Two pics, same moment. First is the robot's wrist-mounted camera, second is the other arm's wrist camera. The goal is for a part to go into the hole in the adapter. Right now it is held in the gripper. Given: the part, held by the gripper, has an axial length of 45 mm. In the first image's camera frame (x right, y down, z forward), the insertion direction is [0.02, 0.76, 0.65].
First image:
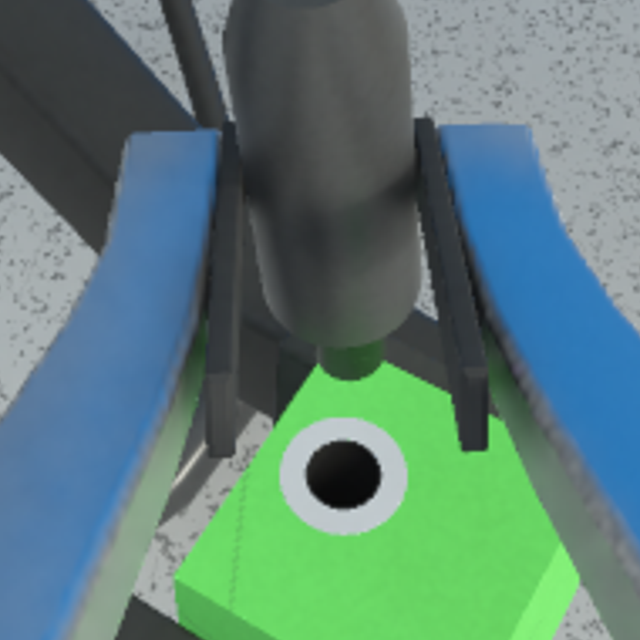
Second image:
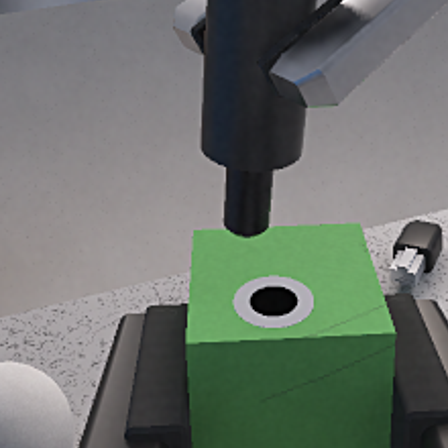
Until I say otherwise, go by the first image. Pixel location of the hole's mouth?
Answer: [343, 474]
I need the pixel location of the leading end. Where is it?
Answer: [350, 354]
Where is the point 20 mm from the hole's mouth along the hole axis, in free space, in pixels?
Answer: [343, 329]
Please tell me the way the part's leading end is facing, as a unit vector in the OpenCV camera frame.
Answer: [0.09, 0.72, 0.69]
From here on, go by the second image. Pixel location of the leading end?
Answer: [245, 228]
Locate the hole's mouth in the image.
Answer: [273, 301]
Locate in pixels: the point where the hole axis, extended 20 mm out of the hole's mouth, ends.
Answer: [271, 159]
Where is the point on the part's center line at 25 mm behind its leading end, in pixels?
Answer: [259, 30]
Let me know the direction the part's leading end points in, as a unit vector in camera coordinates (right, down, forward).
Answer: [-0.07, 0.93, 0.35]
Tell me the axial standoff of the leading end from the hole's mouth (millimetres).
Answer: 11.5 mm
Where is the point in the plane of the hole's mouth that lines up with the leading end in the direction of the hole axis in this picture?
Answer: [248, 308]
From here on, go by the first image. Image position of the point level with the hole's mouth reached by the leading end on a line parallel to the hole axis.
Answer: [350, 435]
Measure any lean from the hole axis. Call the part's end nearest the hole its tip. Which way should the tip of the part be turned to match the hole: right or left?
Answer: Left
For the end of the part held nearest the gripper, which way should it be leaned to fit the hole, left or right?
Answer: right
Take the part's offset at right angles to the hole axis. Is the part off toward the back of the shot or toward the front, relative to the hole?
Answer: Toward the back
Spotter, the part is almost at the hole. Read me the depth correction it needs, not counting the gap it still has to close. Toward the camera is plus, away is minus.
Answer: +3.5 mm
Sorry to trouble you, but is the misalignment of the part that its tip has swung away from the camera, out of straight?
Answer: Yes
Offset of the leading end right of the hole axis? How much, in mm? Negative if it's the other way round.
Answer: +0.5
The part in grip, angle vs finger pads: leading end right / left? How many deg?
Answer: Right, 3.8 deg
